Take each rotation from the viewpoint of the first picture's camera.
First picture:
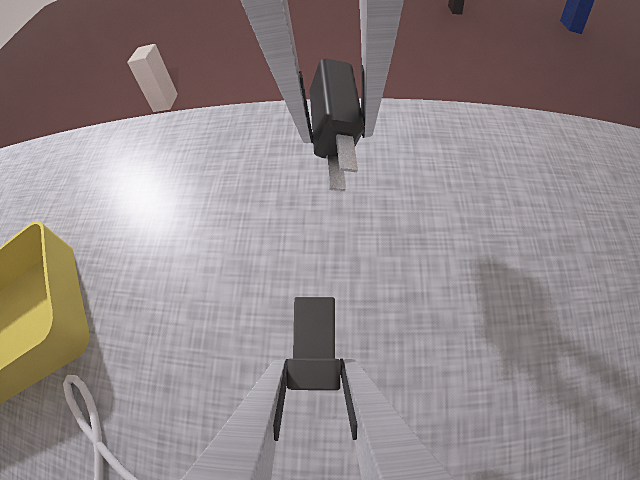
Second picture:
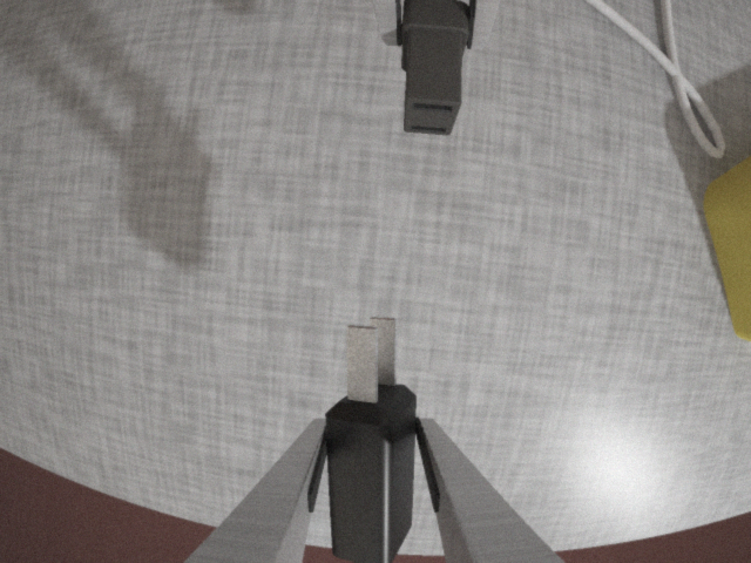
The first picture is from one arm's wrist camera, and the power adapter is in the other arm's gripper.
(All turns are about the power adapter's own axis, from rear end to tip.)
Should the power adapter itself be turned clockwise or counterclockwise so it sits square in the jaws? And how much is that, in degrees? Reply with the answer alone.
21.1° counterclockwise

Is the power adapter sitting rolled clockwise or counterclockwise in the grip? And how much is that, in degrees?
21.1° clockwise

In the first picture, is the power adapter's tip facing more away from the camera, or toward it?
Toward
